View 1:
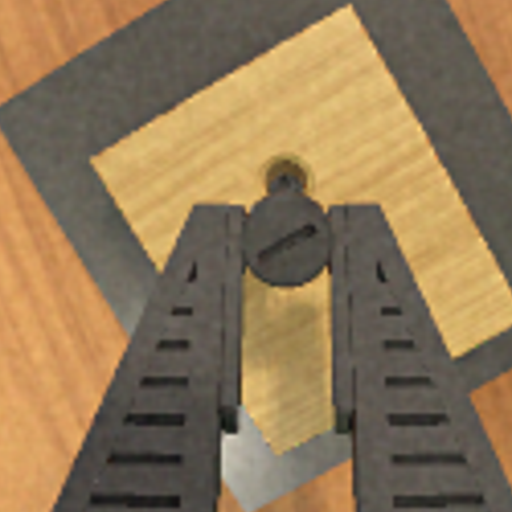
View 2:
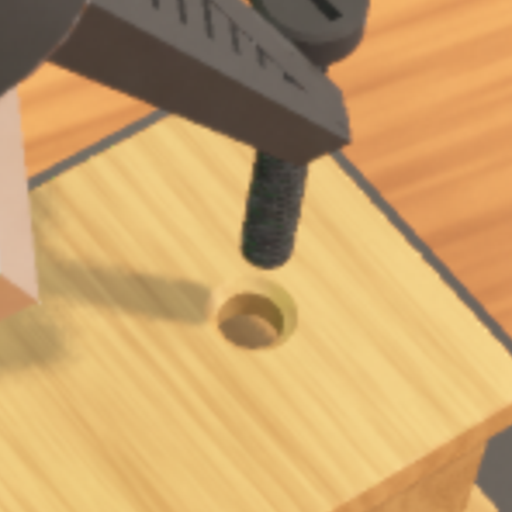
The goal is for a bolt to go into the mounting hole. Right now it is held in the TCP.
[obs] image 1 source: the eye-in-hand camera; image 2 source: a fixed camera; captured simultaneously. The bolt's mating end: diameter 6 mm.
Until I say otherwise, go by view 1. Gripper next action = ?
It's lined up and straight, so guide it straight in.
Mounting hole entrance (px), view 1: x=285, y=182
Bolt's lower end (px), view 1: x=286, y=191
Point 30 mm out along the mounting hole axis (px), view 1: x=285, y=209
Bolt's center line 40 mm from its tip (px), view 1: x=286, y=239
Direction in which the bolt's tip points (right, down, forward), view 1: [0.00, -0.22, 0.98]
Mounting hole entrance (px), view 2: x=251, y=313
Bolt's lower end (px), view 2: x=265, y=249
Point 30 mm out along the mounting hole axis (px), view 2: x=283, y=147
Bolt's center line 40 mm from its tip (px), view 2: x=309, y=8
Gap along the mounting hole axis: 12.3 mm
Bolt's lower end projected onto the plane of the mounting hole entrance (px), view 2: x=253, y=314
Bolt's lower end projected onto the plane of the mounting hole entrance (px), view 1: x=286, y=181
